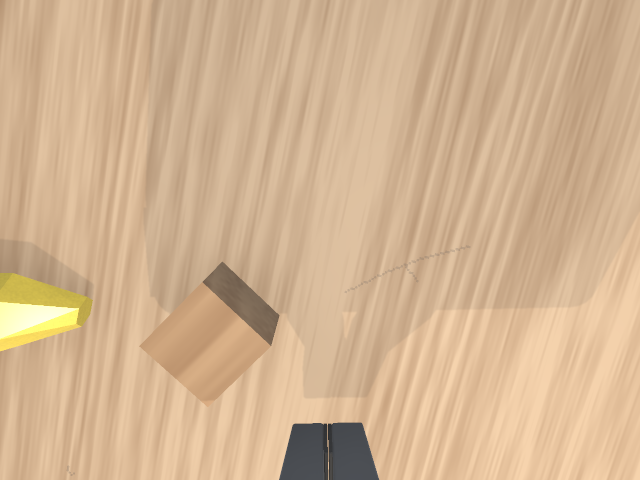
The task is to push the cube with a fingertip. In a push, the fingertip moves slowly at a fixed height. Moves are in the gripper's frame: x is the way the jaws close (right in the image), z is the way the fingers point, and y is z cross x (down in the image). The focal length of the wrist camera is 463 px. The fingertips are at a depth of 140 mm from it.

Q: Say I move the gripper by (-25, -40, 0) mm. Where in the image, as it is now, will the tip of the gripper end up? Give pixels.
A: (237, 316)

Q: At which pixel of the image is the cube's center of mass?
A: (215, 329)

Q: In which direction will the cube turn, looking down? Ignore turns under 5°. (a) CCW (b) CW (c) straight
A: a
